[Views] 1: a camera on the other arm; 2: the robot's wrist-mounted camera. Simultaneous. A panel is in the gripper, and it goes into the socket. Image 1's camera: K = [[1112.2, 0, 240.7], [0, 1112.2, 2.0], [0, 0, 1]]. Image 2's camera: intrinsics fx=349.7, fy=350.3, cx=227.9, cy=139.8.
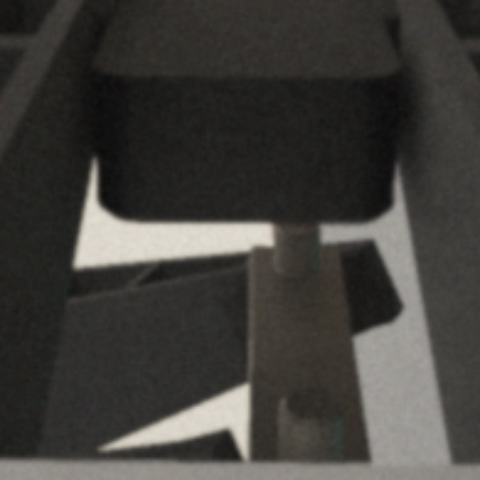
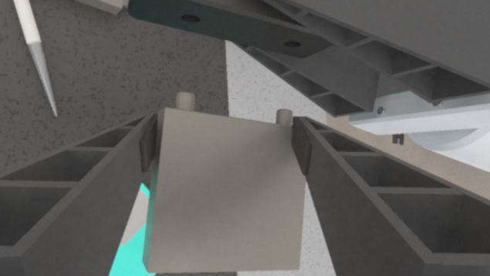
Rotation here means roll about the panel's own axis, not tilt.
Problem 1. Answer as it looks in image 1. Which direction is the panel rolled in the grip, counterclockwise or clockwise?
counterclockwise
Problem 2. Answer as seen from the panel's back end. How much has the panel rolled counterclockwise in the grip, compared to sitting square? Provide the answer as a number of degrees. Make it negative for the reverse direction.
-21
